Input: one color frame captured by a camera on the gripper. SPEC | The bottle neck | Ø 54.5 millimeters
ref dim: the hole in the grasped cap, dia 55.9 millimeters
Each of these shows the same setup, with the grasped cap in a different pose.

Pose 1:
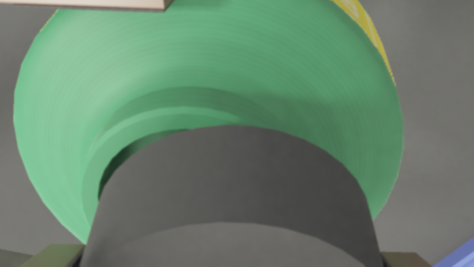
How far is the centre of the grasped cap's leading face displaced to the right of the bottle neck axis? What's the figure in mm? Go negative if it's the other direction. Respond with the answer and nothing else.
10
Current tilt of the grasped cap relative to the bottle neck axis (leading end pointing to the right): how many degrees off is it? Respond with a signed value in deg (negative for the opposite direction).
-4
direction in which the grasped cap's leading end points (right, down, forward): [0.01, -0.54, 0.84]

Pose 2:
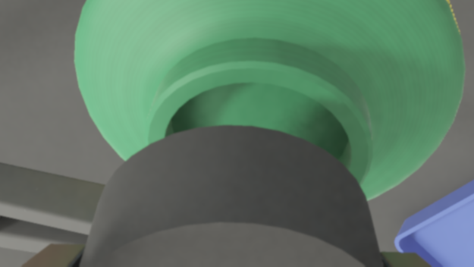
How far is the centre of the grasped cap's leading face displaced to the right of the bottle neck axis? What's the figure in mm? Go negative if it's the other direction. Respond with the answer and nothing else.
-3
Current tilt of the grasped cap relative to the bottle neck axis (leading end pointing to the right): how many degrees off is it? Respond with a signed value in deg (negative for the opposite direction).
-5
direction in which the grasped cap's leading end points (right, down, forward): [0.01, -0.54, 0.84]

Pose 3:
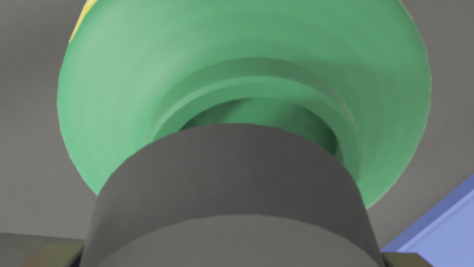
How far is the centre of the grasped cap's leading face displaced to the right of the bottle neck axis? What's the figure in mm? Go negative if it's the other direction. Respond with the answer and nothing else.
-7
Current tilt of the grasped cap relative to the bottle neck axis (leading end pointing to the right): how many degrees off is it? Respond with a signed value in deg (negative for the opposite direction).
0
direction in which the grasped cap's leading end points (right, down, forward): [-0.05, -0.51, 0.86]

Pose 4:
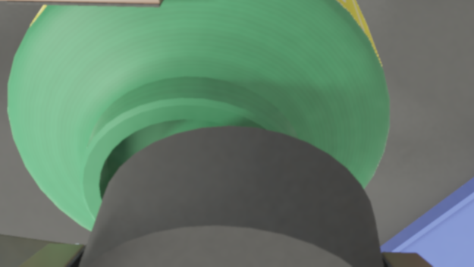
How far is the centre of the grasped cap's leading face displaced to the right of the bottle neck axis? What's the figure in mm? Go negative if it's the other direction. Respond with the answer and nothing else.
11
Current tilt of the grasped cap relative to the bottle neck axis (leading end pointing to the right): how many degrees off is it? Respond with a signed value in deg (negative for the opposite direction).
3
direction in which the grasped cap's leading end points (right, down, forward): [0.06, -0.55, 0.83]

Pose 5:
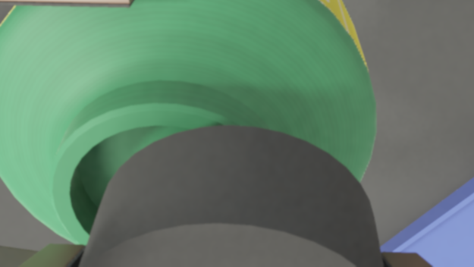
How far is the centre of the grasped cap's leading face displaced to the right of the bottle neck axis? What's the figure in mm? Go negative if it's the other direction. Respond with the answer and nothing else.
16
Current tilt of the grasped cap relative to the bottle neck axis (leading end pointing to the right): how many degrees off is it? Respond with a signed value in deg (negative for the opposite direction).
2
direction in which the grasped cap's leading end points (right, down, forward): [0.05, -0.54, 0.84]

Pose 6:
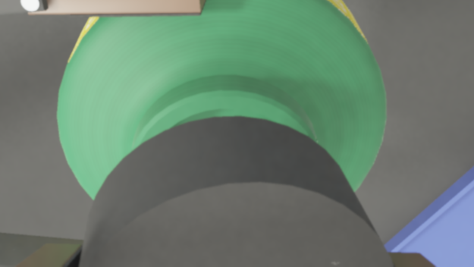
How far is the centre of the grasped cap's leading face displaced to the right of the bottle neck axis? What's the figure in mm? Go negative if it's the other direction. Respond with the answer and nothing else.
-1
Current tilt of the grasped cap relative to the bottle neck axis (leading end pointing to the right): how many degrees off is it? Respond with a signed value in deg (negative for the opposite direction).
-5
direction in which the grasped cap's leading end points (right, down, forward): [-0.13, -0.37, 0.92]

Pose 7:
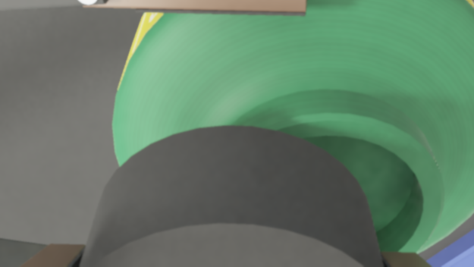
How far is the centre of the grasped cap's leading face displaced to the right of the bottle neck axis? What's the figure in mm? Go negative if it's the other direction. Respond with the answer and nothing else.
-20
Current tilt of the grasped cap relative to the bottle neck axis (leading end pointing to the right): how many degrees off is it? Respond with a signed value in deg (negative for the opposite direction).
0
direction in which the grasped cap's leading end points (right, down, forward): [0.01, -0.54, 0.84]

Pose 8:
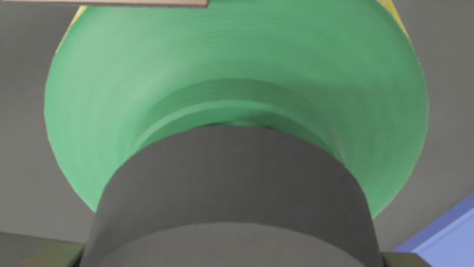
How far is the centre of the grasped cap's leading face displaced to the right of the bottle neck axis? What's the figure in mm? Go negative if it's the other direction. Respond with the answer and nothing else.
0
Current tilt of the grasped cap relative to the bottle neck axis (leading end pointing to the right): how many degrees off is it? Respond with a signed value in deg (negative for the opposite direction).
0
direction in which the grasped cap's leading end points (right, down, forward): [0.01, -0.54, 0.84]
